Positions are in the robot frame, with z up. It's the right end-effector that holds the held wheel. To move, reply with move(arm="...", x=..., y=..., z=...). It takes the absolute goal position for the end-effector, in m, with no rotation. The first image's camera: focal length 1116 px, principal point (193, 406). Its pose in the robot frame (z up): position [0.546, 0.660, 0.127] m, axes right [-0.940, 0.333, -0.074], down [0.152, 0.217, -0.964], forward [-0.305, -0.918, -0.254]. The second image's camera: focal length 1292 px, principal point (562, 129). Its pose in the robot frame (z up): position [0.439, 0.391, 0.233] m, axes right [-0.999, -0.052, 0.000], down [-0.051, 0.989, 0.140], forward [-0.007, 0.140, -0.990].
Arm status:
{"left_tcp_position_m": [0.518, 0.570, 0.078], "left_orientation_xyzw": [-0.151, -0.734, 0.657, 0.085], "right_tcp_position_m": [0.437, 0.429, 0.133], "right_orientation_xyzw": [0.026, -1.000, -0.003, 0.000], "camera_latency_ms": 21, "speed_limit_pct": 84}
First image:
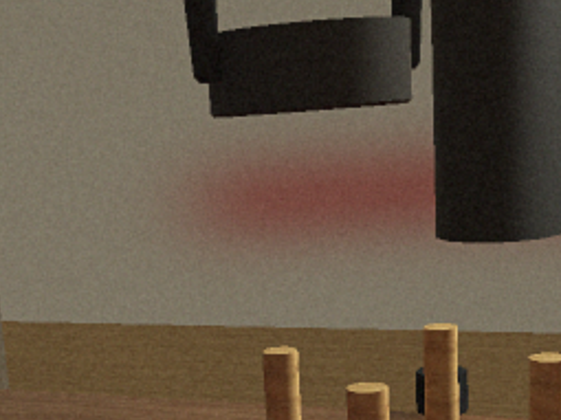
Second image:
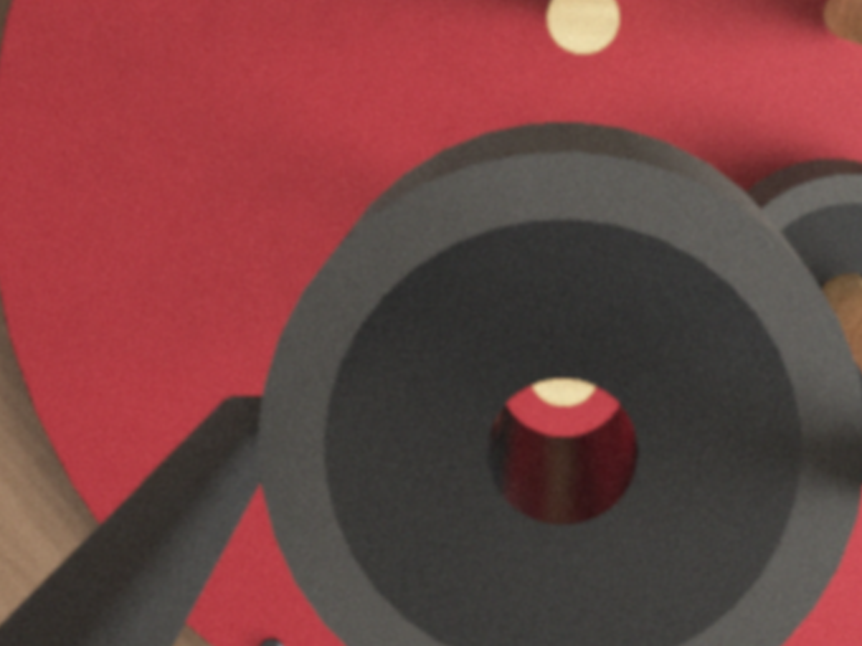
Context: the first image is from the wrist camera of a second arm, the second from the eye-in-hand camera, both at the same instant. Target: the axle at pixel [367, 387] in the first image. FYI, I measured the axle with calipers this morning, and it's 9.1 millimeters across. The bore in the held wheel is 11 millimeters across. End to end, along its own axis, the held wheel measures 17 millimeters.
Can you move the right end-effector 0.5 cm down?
move(arm="right", x=0.437, y=0.429, z=0.128)
